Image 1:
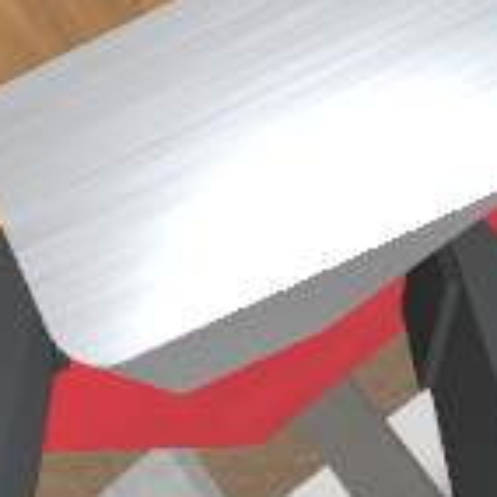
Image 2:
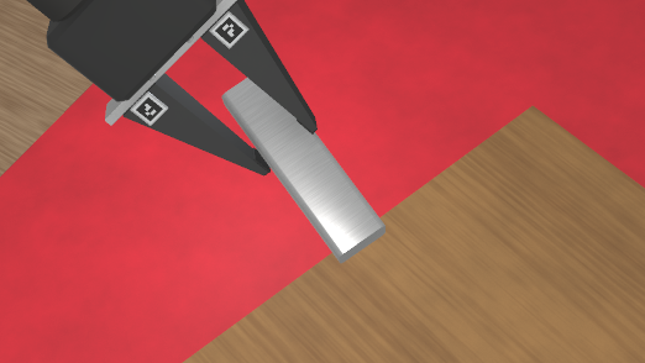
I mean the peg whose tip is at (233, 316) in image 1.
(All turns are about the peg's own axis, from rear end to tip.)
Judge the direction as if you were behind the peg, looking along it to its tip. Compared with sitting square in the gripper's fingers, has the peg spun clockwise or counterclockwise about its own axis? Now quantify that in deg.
Counterclockwise, 27°
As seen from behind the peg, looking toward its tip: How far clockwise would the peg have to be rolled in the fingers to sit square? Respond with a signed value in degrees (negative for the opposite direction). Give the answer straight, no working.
27
